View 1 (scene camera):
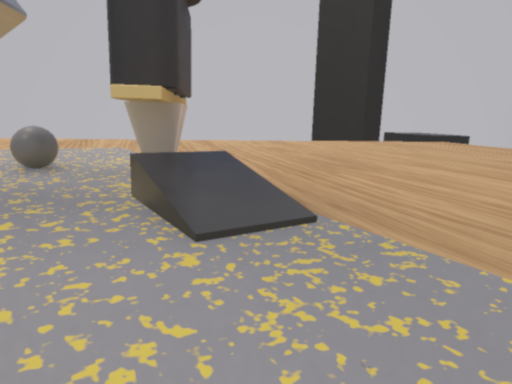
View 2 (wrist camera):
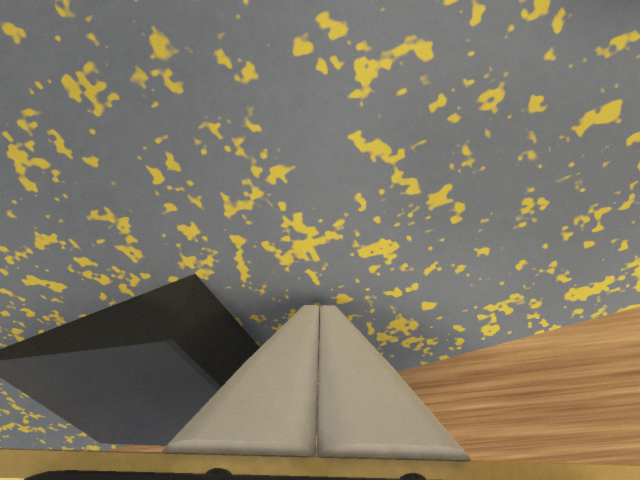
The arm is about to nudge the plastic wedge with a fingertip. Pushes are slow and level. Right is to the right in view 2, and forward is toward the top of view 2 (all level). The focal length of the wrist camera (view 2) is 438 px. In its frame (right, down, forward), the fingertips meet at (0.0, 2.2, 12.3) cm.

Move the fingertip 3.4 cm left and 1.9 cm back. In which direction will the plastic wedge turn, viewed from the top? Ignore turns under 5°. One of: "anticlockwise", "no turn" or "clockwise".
no turn

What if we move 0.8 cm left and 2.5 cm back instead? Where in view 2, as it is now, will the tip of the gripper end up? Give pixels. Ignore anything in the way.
(293, 373)

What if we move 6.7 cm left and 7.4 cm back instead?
(146, 448)

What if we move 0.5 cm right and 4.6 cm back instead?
(335, 411)

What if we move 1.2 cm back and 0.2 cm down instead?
(318, 342)
